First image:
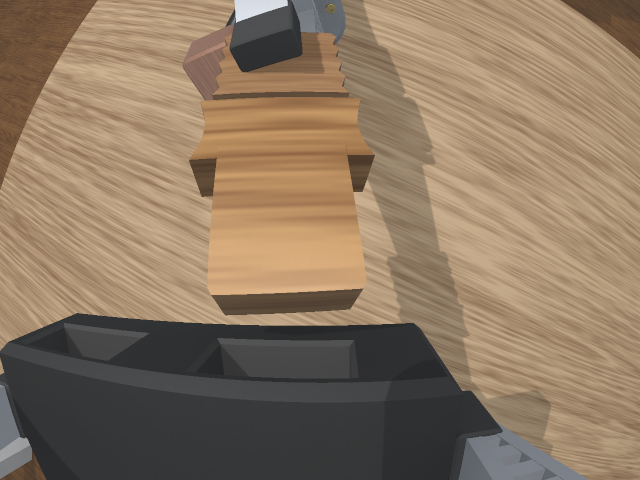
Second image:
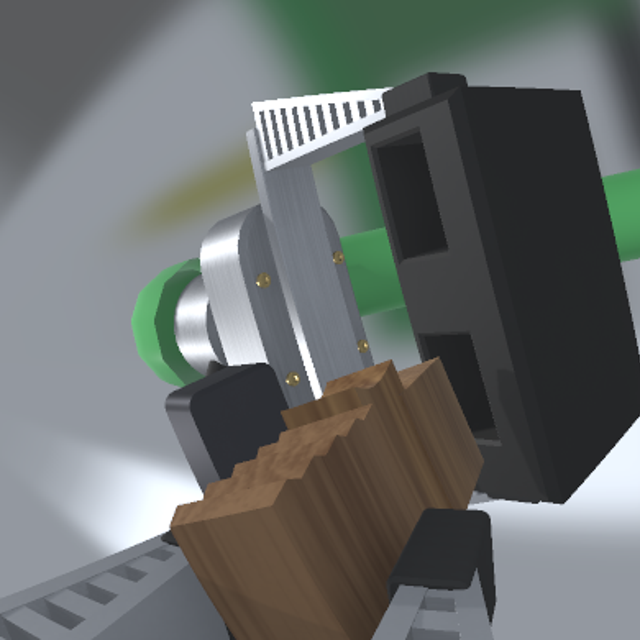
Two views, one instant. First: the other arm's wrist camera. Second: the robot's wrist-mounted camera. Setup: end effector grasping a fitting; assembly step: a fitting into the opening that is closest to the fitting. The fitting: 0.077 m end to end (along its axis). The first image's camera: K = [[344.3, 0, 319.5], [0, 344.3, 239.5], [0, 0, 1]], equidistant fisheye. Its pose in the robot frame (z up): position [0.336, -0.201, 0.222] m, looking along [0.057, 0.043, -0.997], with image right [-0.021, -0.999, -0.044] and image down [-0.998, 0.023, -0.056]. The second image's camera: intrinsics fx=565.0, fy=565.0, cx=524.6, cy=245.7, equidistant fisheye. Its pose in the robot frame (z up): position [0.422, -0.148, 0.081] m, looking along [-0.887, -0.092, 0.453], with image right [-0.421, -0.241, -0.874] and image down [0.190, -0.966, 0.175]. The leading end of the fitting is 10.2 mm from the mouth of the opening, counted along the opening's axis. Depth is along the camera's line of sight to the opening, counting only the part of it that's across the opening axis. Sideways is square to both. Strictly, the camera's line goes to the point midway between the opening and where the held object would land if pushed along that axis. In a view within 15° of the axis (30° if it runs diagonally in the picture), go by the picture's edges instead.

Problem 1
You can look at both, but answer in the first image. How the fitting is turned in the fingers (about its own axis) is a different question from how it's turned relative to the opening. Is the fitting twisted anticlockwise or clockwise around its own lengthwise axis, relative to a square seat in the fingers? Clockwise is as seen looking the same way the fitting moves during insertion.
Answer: Anticlockwise

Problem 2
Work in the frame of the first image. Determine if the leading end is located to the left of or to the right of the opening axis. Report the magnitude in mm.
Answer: Right, 2.6 mm

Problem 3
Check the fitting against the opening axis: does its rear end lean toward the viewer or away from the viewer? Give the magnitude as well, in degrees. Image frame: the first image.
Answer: Away, 31°

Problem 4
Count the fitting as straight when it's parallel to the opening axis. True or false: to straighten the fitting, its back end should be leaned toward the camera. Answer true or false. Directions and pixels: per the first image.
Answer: true

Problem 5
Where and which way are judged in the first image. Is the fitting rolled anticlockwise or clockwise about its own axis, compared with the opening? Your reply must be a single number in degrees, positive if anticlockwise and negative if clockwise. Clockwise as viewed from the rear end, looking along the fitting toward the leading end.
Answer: +10

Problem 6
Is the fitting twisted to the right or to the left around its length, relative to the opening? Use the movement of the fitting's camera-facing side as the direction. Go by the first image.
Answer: Right

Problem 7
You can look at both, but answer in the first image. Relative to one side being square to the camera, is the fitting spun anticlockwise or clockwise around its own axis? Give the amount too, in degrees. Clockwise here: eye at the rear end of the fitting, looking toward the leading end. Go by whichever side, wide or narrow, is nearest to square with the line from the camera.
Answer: Anticlockwise, 1°
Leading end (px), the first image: (287, 303)
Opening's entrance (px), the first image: (276, 356)
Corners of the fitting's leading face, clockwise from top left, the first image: (211, 295), (363, 288), (350, 309), (225, 315)
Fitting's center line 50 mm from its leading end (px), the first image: (280, 109)
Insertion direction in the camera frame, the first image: [0.03, 1.00, 0.08]
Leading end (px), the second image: (435, 417)
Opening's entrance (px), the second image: (458, 390)
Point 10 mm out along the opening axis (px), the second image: (431, 407)
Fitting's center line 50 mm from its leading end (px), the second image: (361, 522)
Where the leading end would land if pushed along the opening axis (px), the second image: (462, 399)
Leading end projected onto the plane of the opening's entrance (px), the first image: (290, 356)
